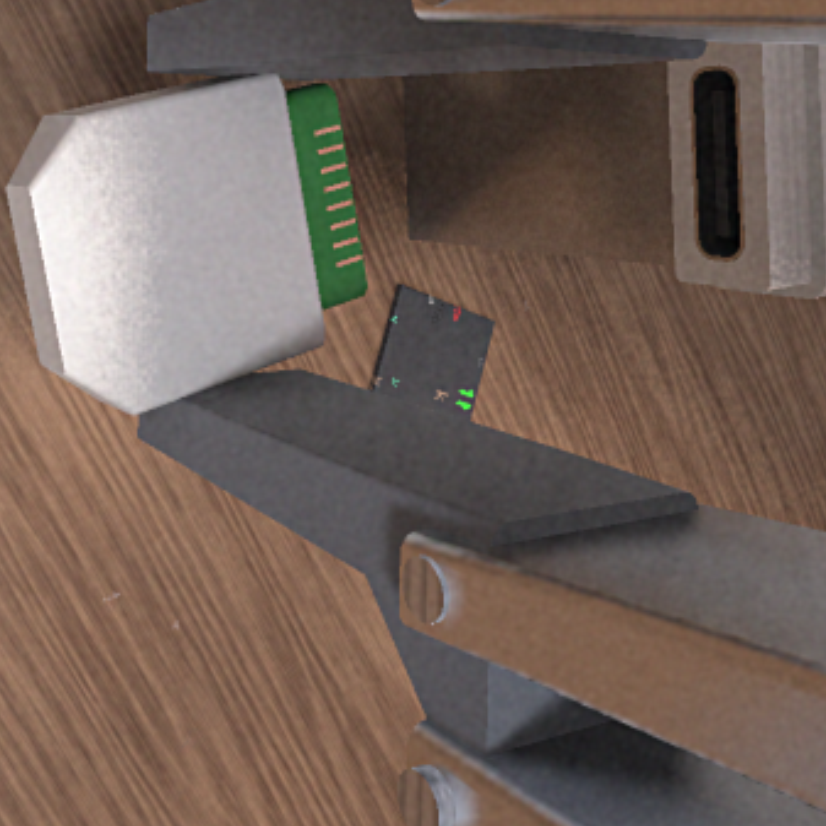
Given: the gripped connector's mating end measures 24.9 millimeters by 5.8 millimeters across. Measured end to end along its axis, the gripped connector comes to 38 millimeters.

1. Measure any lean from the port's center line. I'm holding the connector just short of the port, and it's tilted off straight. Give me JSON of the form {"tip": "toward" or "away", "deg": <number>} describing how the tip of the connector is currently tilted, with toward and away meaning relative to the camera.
{"tip": "toward", "deg": 2}
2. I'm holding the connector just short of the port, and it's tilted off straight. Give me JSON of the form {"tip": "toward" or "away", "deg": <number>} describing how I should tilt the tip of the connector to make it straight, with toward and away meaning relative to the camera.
{"tip": "away", "deg": 2}
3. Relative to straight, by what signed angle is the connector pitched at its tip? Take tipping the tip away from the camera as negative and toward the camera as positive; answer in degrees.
+2°
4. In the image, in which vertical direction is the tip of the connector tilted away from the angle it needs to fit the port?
Up
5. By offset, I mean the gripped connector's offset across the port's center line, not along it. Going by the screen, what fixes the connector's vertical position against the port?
Bring it lower
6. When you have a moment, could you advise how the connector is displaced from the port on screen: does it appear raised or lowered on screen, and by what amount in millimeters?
Raised, 0.7 mm
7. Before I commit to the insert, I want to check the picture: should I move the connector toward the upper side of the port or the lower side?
Move it toward the lower side in the picture.
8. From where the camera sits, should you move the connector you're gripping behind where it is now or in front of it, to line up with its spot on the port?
In front
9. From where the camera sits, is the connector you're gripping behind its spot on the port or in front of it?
Behind
